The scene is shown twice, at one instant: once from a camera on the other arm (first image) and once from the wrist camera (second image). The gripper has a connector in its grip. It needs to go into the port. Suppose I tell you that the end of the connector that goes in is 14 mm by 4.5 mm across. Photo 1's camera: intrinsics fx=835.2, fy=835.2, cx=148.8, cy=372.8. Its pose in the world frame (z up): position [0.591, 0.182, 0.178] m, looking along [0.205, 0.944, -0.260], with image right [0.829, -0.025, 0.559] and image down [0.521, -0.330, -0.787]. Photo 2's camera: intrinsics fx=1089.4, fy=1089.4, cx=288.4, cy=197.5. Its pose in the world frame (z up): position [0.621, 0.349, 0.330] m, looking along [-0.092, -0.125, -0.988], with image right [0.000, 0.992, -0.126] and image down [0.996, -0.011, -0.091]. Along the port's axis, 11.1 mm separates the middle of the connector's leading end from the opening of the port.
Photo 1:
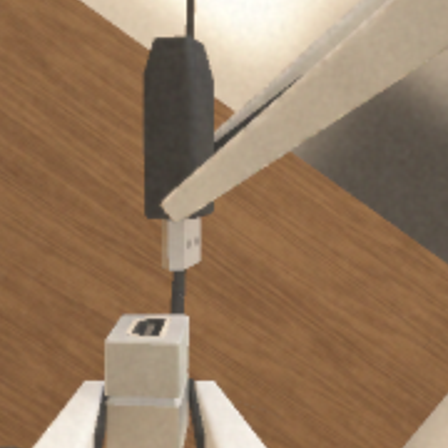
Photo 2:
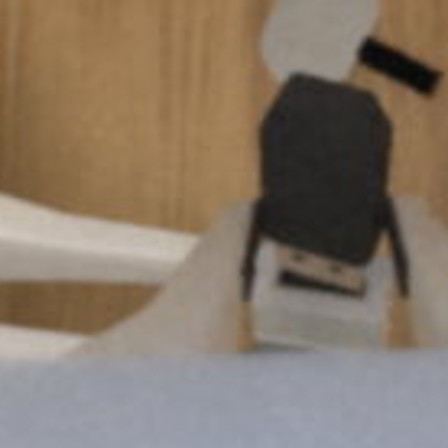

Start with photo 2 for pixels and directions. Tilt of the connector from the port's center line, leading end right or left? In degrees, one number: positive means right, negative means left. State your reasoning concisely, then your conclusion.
Leading end at (322, 268)
30 mm back along its center line: (325, 140)
If it were straight, that would be at (317, 141)
The difference has a component of 8.0 px right
At about 7.28 px/mm, that's 8.0 / 7.28 = 1.1 mm
Its rear end leans asin(1.1 / 30) = 2° that way, so its leading end points left
Final answer: -2

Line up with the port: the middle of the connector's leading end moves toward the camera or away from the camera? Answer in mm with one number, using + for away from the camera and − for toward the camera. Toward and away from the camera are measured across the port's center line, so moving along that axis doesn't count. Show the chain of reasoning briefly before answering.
Photo 2: leading end at (322, 268), port at (322, 278)
Photo 1: leading end at (180, 266), port at (148, 327)
Let g be the gap along the axis, d the offset away from photo 2's camera, and s the offset to the right in photo 2
s ≈ 0.0 mm
In photo 2 it looks 1.6 mm out along the axis: 0.58 g + 0.82 d = 1.6
In photo 1 it looks 11.0 mm out along the axis: 0.98 g - 0.02 d + 0.22 s = 11.0
Solving: g = 11.1 mm, d = -5.9 mm
Final answer: 5.9

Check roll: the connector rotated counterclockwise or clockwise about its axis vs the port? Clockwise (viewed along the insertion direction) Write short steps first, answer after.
Across its leading end, its midline runs from (281, 256) to (364, 281)
Matched to the port, that would run from (279, 261) to (365, 275)
So it's rolled about 9° clockwise
Final answer: clockwise
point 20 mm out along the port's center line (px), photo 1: (148, 217)
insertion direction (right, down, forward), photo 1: [0.00, 0.96, 0.27]
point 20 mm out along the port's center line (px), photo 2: (319, 204)
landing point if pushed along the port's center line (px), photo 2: (323, 307)
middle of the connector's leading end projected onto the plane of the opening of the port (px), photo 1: (180, 326)

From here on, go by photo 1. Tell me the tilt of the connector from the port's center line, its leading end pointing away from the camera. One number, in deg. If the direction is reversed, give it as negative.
-2

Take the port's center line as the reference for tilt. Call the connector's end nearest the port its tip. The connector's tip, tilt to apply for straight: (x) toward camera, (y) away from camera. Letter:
y
